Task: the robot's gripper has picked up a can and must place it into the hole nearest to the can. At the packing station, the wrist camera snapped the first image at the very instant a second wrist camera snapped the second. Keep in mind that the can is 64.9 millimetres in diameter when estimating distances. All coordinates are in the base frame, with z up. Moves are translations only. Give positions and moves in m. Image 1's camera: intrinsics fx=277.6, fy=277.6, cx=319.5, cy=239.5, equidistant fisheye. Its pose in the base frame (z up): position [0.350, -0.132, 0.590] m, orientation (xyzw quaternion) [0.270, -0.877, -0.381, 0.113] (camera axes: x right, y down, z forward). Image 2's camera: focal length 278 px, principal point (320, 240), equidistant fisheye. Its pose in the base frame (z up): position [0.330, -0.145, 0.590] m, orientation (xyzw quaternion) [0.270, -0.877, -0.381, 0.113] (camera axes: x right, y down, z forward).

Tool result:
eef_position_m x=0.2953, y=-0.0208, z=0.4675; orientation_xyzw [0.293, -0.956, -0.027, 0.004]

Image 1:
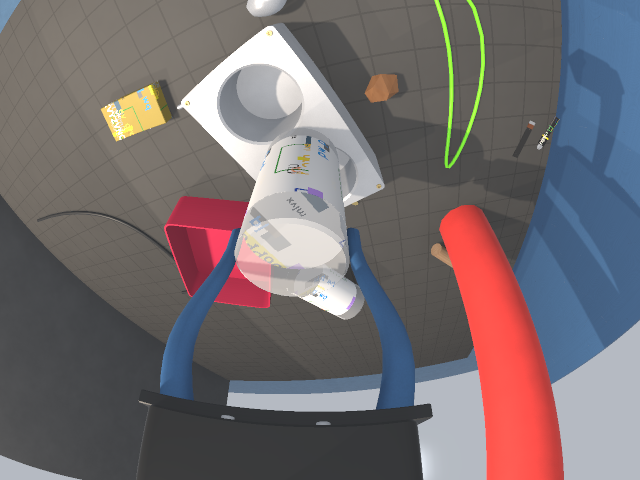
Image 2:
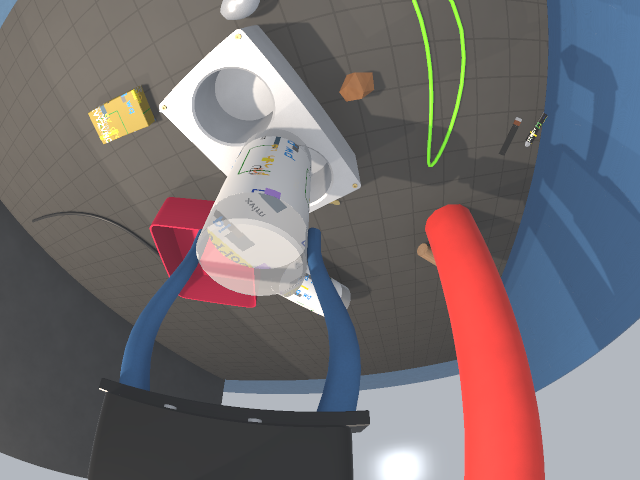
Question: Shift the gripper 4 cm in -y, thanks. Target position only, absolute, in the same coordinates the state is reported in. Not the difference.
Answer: x=0.2953, y=-0.0608, z=0.4675
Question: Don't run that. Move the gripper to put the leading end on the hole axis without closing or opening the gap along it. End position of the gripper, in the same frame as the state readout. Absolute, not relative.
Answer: x=0.2697, y=-0.0108, z=0.4675
